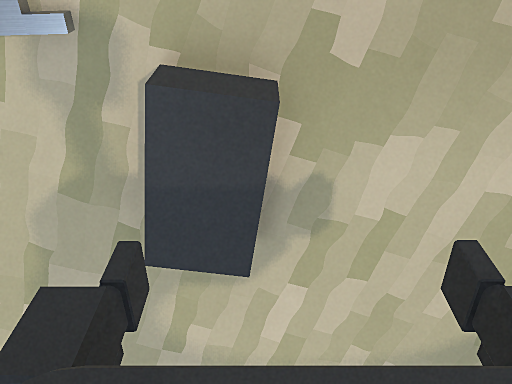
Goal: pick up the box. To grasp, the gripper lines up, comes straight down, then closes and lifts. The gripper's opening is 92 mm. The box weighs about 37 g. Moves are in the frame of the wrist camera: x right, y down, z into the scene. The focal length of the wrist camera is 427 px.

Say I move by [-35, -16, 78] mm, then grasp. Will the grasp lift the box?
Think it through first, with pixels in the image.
Open fingertips: [116, 204] and [303, 204]
Their height above the table: 19 mm
Way in: clear.
The fingers overlap it by 10 mm from their tips.
Width at the pads: 56 mm
Once gripped, the pads press on it about 5° from head-on.
Weight: about 37 g
Center of mass: [207, 177], 12 mm horizontally from the middle of where it's gripped
The pads can hold that.
Answer: Yes
